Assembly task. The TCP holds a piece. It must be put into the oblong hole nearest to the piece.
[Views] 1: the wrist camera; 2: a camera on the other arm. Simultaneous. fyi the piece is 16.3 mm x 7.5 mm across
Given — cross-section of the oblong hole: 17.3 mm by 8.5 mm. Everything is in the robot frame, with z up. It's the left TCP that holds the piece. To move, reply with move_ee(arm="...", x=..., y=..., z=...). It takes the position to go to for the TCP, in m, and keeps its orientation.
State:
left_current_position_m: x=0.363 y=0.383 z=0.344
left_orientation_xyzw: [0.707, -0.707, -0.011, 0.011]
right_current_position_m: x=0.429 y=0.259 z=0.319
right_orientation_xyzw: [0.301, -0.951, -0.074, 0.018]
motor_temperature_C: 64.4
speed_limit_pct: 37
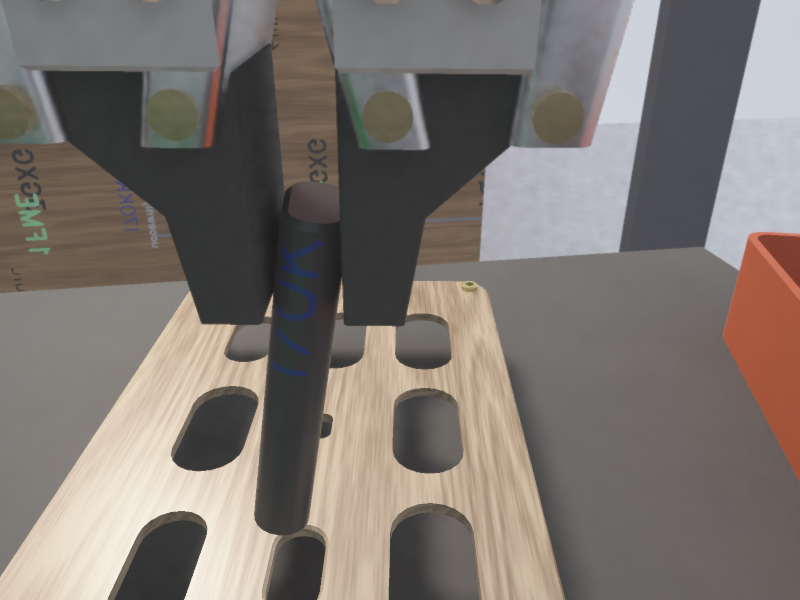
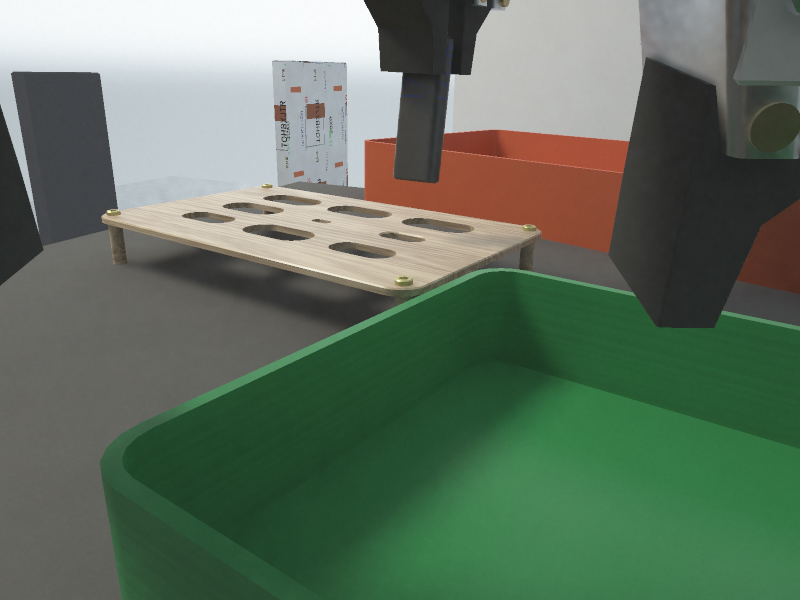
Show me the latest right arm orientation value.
[0.301, -0.951, -0.074, 0.018]

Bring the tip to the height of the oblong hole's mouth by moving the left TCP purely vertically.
move_ee(arm="left", x=0.363, y=0.383, z=0.325)
